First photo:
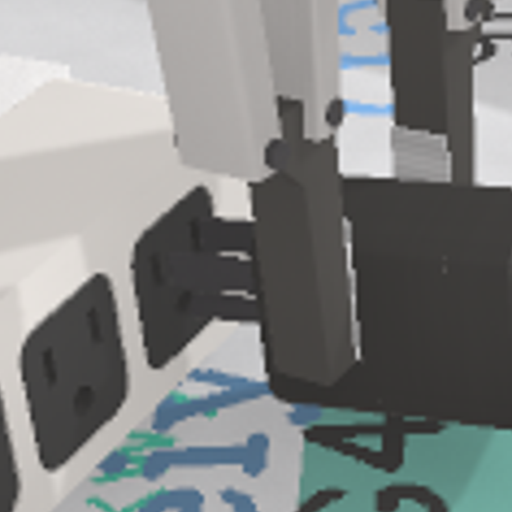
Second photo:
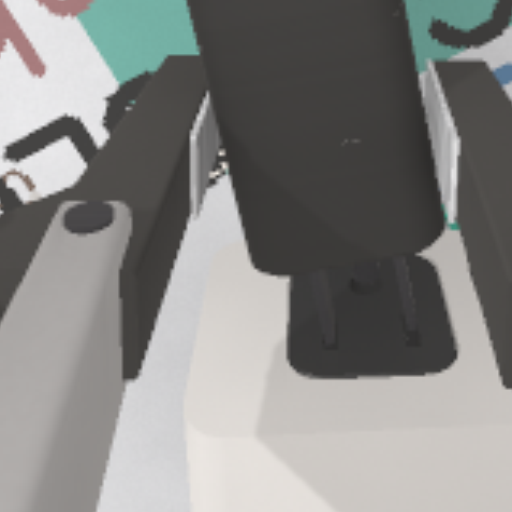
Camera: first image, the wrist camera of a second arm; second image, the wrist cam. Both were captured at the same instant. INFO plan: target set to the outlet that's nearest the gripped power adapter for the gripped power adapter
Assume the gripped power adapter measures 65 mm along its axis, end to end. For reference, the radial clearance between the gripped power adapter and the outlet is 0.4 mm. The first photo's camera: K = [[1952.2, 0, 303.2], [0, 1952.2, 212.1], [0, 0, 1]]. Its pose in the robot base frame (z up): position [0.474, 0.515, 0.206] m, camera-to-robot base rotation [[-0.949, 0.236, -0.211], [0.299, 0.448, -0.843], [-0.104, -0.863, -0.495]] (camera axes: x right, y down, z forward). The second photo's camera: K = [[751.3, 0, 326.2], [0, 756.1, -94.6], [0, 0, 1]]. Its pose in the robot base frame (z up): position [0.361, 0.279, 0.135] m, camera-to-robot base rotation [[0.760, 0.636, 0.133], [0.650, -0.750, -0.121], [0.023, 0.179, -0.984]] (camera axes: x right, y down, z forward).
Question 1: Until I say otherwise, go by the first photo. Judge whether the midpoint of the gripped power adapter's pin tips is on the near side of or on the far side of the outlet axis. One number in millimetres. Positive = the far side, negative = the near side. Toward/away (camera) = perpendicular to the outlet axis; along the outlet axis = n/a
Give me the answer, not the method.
-0.8

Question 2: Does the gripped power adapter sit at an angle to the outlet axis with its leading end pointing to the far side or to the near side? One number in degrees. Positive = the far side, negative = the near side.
-7

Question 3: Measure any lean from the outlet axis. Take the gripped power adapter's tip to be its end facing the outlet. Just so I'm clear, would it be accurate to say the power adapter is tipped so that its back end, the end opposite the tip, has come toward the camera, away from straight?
No

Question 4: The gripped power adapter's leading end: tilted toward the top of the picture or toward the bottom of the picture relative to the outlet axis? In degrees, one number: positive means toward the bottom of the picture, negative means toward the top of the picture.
6

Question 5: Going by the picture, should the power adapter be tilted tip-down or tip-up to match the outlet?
tip-up
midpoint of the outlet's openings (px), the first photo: (180, 278)
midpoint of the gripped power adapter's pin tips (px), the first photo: (189, 275)
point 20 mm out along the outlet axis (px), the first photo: (275, 299)
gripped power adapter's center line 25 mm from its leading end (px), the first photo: (320, 288)
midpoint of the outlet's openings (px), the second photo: (367, 307)
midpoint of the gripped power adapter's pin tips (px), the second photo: (369, 300)
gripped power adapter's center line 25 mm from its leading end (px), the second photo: (339, 161)
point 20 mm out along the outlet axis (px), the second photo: (365, 195)
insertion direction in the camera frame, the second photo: [0.03, 0.98, 0.18]
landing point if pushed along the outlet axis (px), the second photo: (369, 312)
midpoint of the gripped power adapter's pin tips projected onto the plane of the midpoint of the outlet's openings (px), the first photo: (178, 273)

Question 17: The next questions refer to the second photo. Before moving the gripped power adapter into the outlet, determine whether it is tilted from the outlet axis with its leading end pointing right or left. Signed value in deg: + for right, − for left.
9

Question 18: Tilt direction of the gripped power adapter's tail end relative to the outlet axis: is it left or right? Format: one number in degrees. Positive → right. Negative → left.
-9
